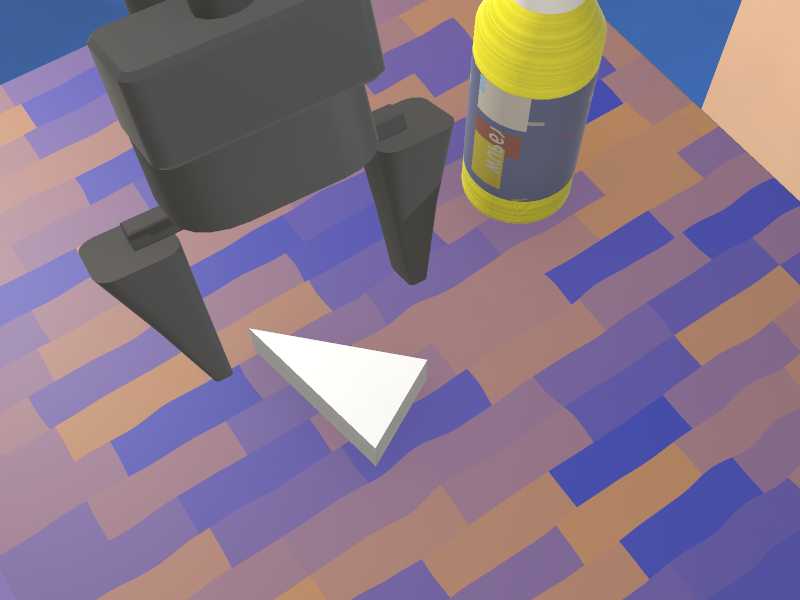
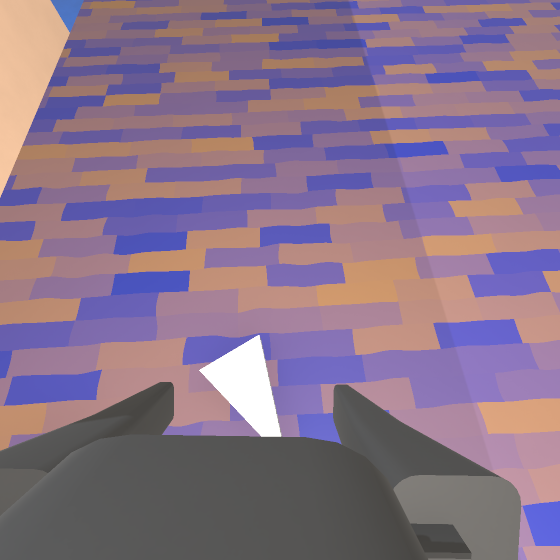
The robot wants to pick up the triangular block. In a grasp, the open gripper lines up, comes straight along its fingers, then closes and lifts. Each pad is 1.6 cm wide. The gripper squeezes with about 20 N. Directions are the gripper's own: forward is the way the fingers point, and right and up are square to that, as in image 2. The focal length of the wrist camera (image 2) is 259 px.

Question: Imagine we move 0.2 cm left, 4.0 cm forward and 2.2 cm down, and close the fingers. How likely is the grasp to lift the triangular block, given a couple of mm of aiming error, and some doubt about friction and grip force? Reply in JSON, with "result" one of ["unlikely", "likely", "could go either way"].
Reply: {"result": "likely"}

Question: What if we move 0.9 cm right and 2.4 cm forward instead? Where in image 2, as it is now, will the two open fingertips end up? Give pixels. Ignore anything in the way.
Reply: (212, 375) and (342, 377)

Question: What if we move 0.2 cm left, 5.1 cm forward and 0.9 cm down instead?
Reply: (206, 371) and (312, 373)
